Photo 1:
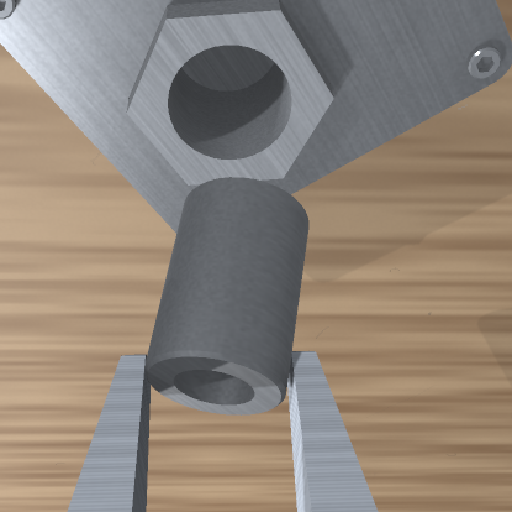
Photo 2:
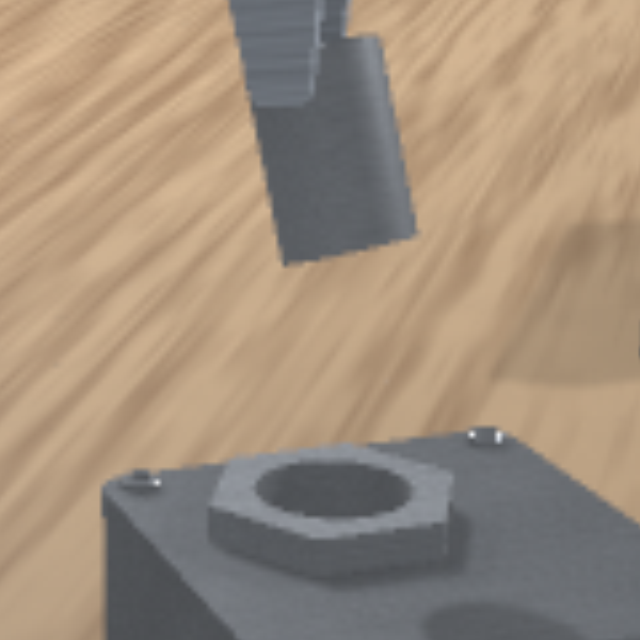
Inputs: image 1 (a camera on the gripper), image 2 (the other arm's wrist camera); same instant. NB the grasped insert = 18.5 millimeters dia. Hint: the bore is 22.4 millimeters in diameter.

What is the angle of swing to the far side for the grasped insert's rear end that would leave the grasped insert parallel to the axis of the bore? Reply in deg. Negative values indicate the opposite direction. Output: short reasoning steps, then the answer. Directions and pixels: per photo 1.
If it were straight, the grasped insert would be seen about 37° from end-on
It's seen about 53° from end-on
Its rear end leans 53 - 37 = 16° to the far side, so its leading end points to the near side
So: -16
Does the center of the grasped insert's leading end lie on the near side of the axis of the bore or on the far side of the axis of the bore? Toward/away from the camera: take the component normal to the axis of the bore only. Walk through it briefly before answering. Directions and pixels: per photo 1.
Photo 1: leading end at (245, 220), bore at (229, 105)
Photo 2: leading end at (350, 250), bore at (333, 488)
Let g be the gap along the axis, d the offset away from photo 1's camera, and s the offset to the right in photo 1
s ≈ 1.4 mm
In photo 1 it looks 15.9 mm out along the axis: 0.48 g + 0.88 d - 0.01 s = 15.9
In photo 2 it looks 32.0 mm out along the axis: 0.93 g + 0.04 d - 0.37 s = 32.0
Solving: g = 35.0 mm, d = -1.0 mm
So: Near side
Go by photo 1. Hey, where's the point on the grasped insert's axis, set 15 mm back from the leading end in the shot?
(229, 308)
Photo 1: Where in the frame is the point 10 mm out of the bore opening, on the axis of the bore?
(231, 135)
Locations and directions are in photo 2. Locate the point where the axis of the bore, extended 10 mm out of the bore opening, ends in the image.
(336, 422)
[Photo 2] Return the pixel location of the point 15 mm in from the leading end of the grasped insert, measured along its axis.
(328, 139)
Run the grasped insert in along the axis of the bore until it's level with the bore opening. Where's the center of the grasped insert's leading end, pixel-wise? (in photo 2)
(339, 493)
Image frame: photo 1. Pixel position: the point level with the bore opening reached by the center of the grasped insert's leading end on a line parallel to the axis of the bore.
(237, 100)
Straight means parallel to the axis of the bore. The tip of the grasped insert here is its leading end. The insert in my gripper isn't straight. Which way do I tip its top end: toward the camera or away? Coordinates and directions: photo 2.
Toward the camera.
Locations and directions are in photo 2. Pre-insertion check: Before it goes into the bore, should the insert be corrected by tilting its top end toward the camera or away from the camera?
Its top end should be tilted 14° toward the camera.
